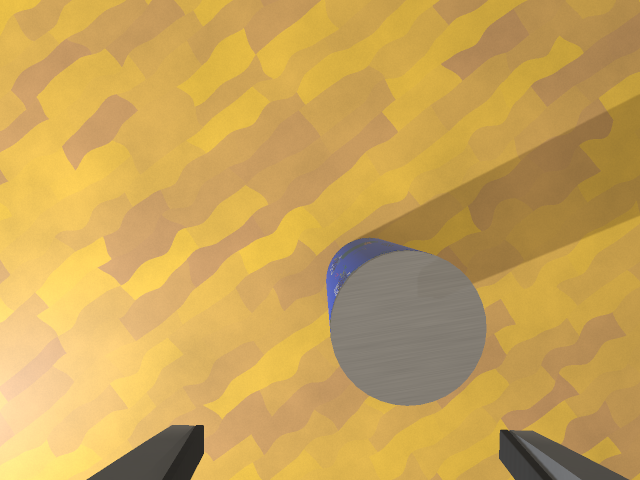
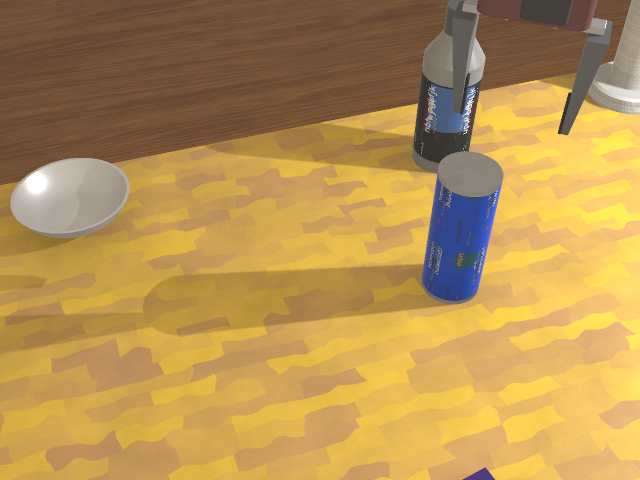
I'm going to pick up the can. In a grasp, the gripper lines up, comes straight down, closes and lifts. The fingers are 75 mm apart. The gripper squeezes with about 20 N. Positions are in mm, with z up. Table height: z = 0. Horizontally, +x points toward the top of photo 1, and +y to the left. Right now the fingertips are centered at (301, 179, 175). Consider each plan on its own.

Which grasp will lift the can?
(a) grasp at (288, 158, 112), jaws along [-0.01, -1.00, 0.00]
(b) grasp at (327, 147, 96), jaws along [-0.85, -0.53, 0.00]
(b)

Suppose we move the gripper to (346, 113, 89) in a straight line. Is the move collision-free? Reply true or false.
false

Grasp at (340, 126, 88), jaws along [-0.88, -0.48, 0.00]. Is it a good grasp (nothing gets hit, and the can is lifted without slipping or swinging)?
No

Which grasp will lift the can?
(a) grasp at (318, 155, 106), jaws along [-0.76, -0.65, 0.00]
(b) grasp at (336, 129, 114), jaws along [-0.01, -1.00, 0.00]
(a)

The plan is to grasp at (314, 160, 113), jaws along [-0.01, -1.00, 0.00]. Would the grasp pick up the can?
Yes
